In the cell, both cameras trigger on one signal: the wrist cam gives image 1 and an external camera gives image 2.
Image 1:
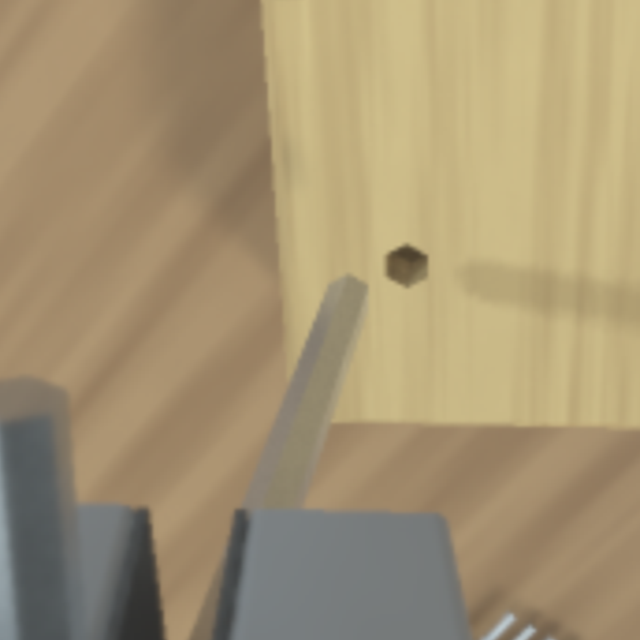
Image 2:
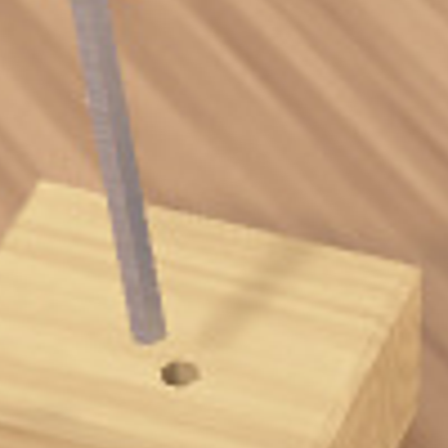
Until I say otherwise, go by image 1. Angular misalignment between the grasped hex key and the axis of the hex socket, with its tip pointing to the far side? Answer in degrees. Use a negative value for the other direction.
7

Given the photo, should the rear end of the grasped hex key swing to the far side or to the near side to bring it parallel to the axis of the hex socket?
far side

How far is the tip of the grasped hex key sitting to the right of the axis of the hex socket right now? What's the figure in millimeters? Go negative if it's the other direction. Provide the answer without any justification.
-4.0

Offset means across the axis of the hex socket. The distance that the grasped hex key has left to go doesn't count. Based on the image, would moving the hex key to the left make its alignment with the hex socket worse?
Yes

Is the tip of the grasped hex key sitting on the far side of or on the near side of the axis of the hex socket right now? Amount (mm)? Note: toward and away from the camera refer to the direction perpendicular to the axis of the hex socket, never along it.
0.6 mm to the near side
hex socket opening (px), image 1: (406, 266)
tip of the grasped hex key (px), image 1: (349, 294)
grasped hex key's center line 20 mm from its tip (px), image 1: (309, 404)
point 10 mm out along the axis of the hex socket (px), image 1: (396, 327)
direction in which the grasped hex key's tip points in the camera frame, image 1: [0.15, -0.44, 0.89]
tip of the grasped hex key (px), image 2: (149, 335)
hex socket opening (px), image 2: (179, 374)
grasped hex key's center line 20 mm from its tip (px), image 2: (117, 157)
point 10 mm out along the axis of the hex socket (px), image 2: (178, 289)
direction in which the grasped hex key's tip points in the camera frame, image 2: [0.11, 0.81, 0.58]
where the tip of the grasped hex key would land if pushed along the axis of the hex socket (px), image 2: (150, 396)
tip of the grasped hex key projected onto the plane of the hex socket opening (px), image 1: (358, 250)

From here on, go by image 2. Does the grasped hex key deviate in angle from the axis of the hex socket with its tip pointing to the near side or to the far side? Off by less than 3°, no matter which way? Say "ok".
ok
